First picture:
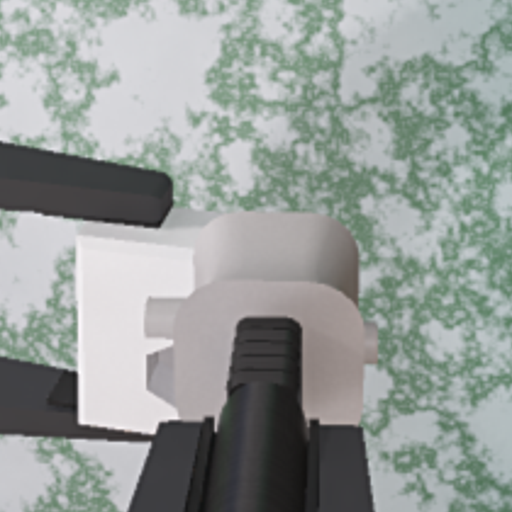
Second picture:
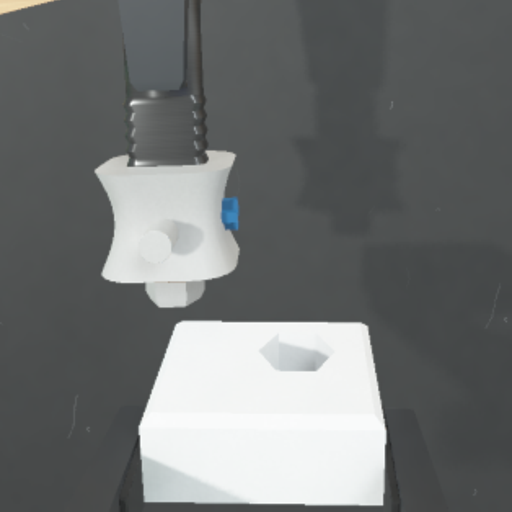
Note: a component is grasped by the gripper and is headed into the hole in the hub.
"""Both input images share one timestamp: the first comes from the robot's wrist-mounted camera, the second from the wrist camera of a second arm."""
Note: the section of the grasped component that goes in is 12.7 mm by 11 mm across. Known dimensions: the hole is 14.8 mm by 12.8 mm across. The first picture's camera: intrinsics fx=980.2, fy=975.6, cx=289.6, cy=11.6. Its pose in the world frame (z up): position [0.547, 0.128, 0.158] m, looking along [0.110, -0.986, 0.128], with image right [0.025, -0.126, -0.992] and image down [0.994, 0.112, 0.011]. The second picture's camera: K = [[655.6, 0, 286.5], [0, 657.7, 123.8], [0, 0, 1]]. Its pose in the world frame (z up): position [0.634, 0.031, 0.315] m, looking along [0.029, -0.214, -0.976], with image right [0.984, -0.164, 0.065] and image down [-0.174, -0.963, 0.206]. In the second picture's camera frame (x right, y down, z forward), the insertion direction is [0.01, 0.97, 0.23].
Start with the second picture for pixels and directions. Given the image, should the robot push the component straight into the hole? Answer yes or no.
No. Swing the component's rear end 6 deg towards the camera, pivoting on its tip. Twist it 2 deg clockwise, as seen from its rear end. Move the component 0.024 m right and 0.020 m towards the camera. Then guide it straight in.

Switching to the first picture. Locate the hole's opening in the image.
[180, 377]

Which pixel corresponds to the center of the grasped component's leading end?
[278, 263]

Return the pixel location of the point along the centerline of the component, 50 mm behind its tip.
[259, 468]

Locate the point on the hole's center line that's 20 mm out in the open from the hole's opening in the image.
[149, 453]

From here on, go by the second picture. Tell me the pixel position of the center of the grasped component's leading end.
[175, 298]

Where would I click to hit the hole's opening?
[296, 351]

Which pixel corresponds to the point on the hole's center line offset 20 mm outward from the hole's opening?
[296, 253]

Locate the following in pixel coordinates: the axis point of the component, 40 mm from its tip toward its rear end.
[166, 114]

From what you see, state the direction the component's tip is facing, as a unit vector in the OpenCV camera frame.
[0.03, 0.99, 0.12]

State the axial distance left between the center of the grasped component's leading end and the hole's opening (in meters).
0.002 m

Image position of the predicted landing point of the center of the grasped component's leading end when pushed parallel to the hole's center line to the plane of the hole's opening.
[176, 304]

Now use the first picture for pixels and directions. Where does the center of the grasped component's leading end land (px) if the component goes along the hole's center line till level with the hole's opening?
[280, 258]

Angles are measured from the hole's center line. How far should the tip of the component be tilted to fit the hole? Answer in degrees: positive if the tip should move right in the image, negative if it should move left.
+6°

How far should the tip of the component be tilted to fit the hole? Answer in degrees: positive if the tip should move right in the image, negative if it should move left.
+6°

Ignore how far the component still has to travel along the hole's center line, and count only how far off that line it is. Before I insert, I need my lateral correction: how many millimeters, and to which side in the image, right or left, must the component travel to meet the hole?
9 mm, left
